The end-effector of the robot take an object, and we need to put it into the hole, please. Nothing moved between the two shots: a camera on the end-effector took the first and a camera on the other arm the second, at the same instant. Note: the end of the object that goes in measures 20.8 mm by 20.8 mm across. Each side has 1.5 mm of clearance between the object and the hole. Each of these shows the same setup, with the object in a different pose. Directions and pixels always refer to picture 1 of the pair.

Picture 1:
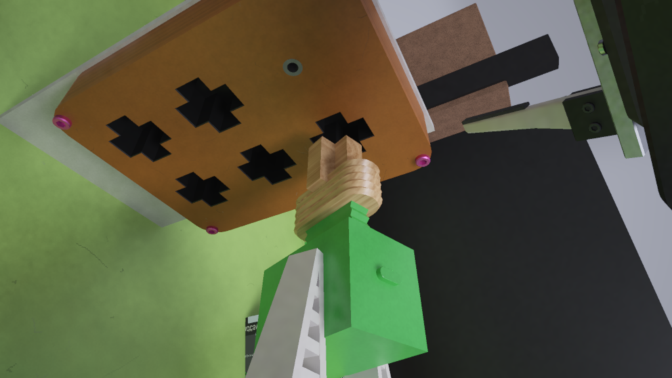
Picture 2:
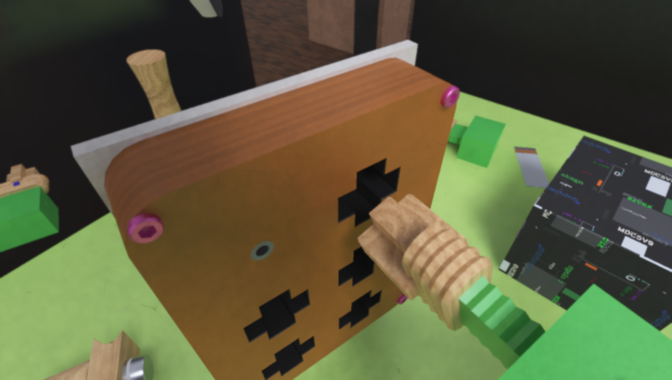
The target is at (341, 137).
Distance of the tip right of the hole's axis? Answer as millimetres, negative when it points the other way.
-2.4
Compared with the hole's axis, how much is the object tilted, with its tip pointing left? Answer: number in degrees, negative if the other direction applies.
0
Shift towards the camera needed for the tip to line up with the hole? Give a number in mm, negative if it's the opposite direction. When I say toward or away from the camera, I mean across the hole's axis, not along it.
-1.1
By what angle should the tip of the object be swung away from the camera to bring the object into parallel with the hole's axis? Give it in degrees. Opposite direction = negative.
0
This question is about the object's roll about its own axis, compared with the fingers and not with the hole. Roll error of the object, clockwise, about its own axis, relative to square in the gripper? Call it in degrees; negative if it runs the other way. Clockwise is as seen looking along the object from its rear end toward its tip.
-21
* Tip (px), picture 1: (335, 153)
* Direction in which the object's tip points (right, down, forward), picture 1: [0.00, -0.78, 0.63]
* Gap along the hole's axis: 10.3 mm

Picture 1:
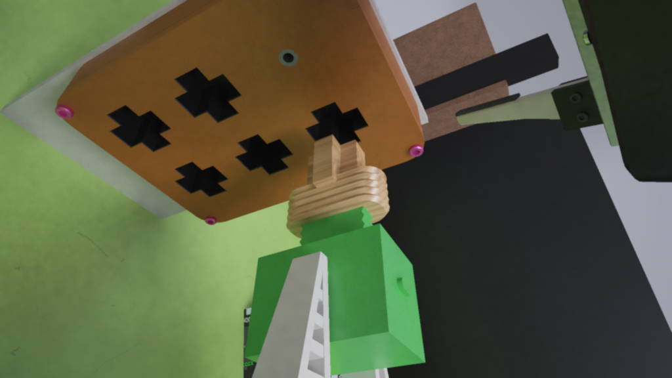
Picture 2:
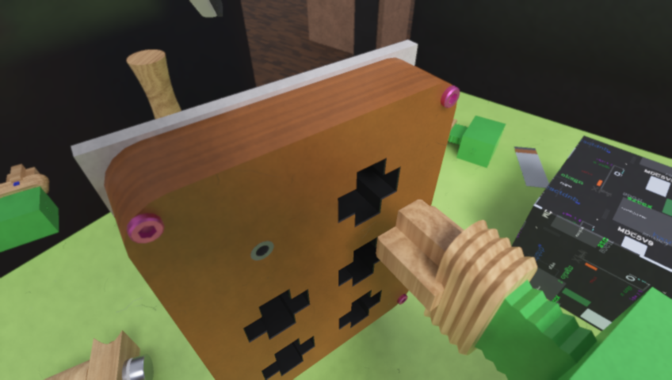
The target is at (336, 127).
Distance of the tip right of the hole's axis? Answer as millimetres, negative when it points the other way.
-0.2
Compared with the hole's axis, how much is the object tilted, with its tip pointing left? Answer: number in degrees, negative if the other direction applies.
0
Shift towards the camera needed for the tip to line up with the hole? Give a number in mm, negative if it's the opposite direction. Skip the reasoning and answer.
-1.1
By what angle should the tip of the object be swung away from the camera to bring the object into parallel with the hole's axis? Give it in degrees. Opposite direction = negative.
0
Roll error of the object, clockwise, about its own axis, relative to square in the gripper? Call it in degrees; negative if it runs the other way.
0
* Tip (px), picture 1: (336, 154)
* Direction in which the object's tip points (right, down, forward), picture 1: [0.00, -0.78, 0.63]
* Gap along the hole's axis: 16.7 mm

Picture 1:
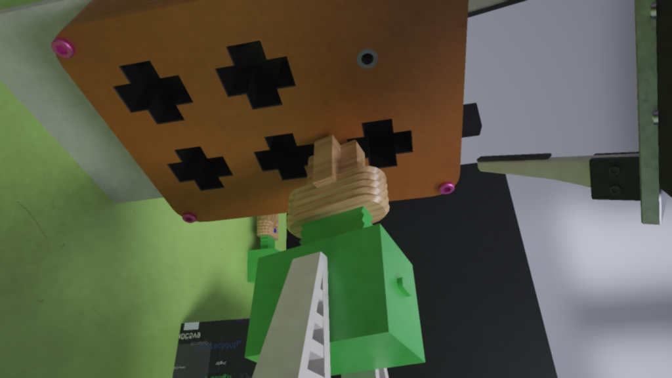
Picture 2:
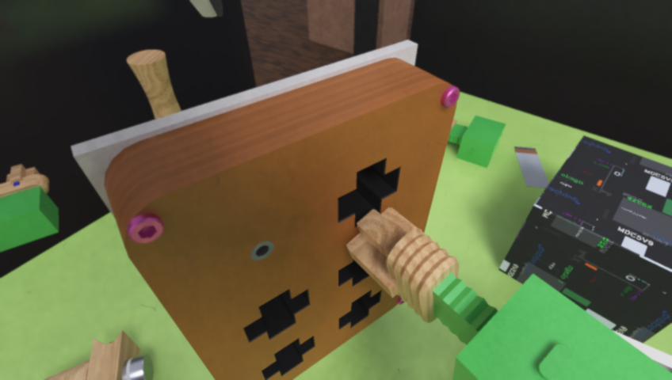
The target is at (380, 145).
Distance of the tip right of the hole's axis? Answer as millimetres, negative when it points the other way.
-17.2
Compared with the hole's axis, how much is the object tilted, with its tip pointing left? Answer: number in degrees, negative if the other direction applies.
1
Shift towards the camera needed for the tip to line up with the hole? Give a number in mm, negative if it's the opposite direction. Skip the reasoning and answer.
2.8
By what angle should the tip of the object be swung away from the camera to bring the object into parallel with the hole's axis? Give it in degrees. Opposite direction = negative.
3
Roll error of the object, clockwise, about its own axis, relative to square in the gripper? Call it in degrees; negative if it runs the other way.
0
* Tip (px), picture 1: (336, 154)
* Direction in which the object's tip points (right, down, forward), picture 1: [0.00, -0.78, 0.63]
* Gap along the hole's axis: 0.8 mm

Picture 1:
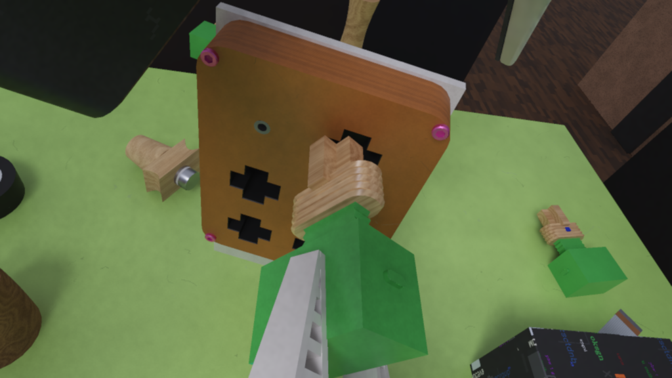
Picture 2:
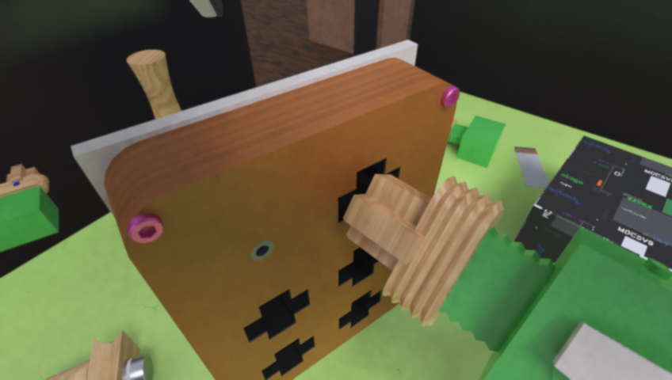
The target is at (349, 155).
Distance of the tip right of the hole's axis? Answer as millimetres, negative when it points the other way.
-5.6
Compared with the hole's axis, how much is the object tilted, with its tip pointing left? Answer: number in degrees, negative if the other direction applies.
12
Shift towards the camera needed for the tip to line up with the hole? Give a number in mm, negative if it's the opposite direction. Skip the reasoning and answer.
-4.0
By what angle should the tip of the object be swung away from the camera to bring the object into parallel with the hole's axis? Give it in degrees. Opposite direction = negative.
2
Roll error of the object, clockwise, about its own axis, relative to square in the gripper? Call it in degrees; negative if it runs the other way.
-15
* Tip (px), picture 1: (335, 153)
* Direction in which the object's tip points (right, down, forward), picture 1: [0.00, -0.78, 0.63]
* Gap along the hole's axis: 5.5 mm
